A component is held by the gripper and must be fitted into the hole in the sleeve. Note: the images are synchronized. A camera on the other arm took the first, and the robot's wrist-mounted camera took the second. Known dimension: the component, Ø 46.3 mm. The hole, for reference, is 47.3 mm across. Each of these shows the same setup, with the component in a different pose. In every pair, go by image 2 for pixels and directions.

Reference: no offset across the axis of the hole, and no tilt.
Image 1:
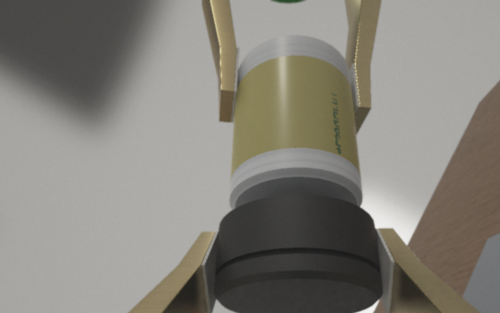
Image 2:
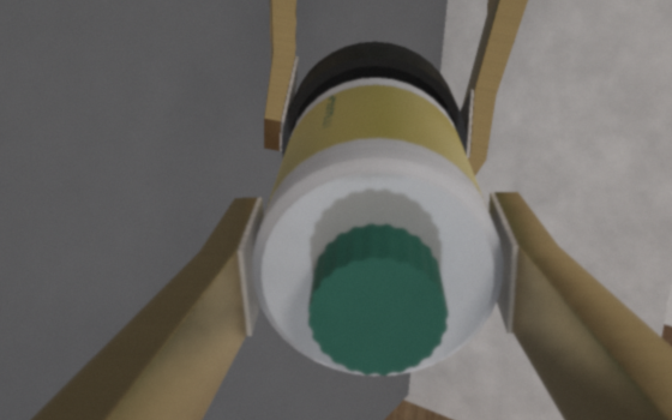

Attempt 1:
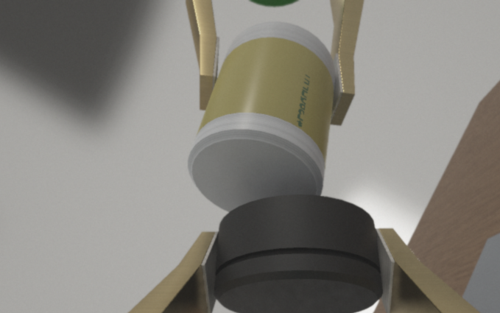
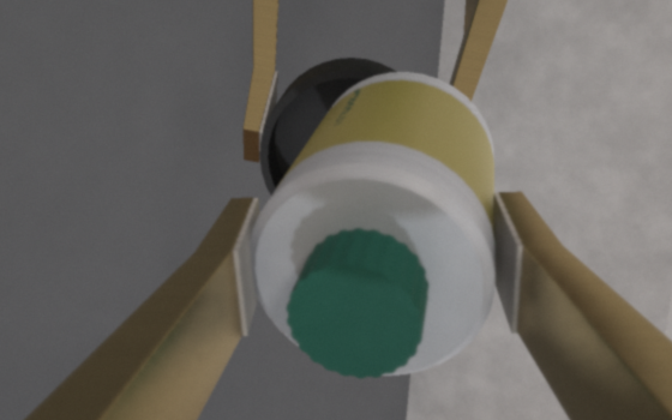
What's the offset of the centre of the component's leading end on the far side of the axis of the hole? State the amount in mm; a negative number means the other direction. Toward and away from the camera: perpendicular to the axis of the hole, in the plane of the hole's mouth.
-5.2
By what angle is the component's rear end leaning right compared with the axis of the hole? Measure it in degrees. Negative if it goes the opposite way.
-9.8
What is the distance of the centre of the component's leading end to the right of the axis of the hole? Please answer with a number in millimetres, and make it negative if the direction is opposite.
15.5
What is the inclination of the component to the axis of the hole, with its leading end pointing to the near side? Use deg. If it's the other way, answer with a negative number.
5.8
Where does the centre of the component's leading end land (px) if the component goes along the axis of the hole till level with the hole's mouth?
(402, 140)
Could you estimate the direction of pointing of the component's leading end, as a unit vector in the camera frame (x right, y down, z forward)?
[0.21, -0.41, 0.89]

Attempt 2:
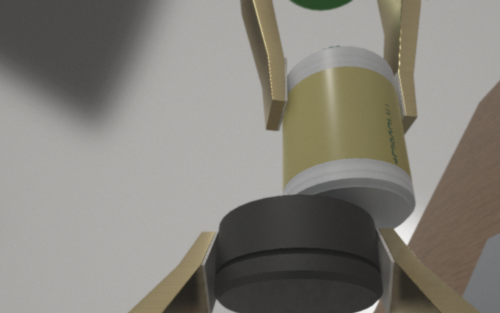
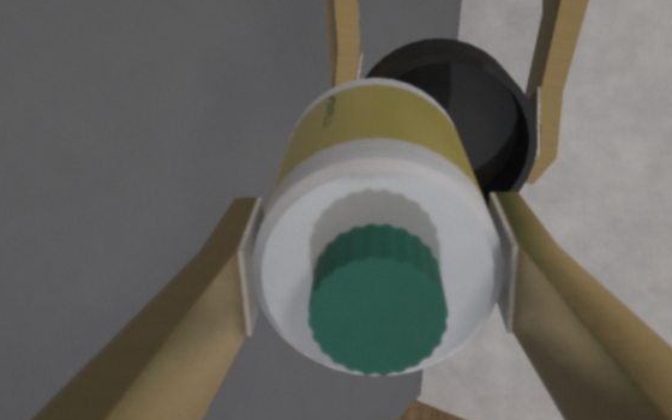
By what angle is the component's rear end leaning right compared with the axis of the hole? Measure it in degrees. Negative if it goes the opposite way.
0.0
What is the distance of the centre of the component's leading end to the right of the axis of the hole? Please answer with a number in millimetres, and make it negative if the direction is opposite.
-19.0
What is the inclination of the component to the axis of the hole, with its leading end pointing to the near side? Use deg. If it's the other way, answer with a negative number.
0.0
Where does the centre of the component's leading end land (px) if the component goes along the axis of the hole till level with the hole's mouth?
(373, 150)
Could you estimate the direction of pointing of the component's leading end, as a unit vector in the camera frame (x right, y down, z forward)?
[0.04, -0.38, 0.92]

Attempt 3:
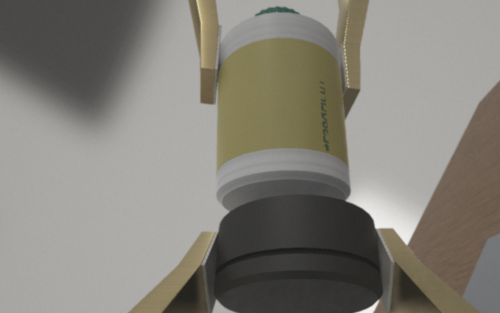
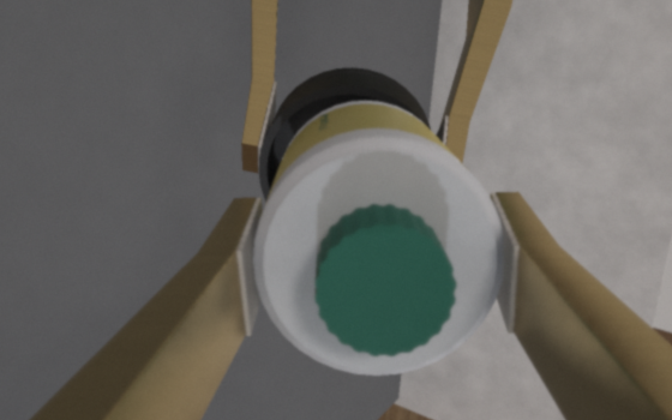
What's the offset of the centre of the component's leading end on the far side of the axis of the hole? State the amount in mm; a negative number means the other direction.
-1.4
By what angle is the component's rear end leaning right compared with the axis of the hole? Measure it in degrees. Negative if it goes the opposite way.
2.7
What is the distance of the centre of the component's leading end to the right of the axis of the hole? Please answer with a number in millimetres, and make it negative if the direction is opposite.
4.4
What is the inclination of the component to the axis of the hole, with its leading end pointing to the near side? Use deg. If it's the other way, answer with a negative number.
-9.4
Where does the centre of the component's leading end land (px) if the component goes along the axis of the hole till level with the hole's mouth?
(364, 170)
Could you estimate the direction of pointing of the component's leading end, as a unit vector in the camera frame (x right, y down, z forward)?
[-0.01, -0.22, 0.97]

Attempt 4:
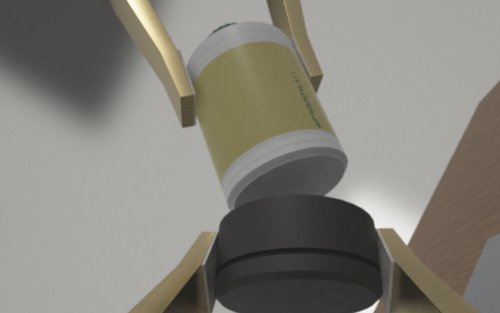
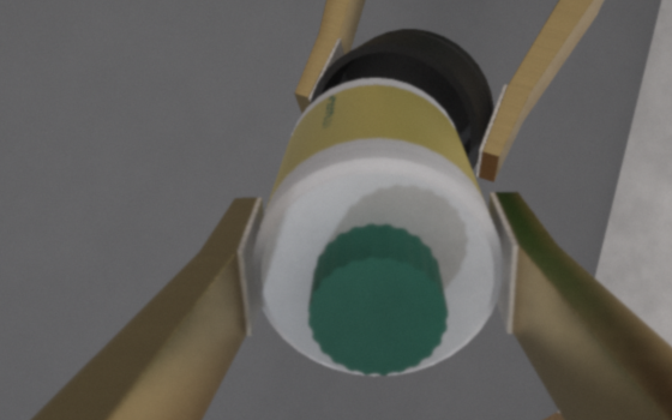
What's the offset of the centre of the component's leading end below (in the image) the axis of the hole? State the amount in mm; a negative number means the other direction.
1.8
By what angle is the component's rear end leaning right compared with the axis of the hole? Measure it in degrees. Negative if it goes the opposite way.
20.2
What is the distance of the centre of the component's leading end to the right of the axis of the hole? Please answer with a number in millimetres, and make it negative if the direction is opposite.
1.5
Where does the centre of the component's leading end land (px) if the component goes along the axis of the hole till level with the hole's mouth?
(394, 139)
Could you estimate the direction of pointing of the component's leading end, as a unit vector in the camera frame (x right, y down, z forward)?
[0.04, -0.38, 0.92]

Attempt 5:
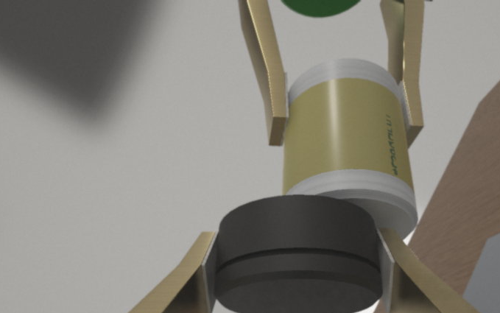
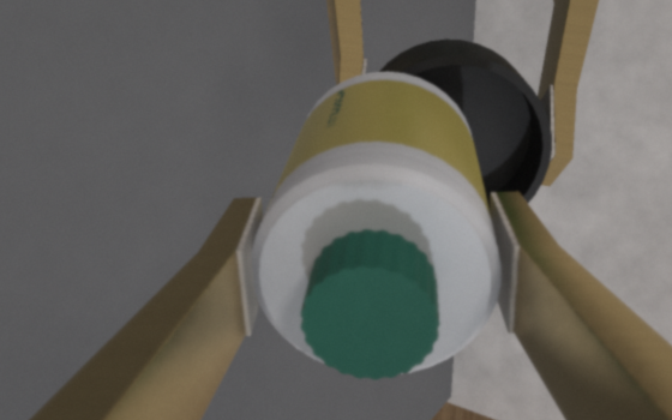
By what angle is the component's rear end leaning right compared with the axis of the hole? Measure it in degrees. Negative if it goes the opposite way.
-2.9
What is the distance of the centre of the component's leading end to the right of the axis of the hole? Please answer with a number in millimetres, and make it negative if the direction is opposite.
-17.7
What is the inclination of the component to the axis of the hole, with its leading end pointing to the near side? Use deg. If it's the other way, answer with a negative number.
2.2
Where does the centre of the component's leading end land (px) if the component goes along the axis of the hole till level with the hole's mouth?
(385, 152)
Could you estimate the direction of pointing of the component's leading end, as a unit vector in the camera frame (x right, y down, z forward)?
[0.10, -0.42, 0.90]
